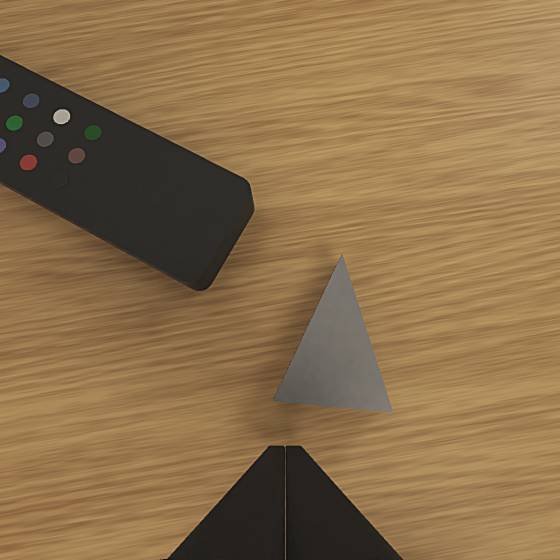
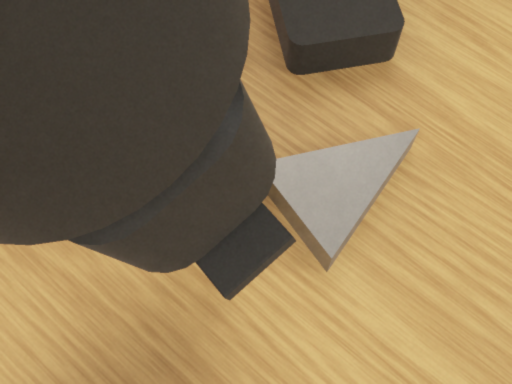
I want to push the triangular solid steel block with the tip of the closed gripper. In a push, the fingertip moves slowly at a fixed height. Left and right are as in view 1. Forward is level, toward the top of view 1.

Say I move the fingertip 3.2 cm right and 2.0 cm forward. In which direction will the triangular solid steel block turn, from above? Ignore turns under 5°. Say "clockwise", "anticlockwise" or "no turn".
anticlockwise

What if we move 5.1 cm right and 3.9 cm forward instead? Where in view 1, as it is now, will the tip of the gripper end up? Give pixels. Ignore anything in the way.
[409, 346]
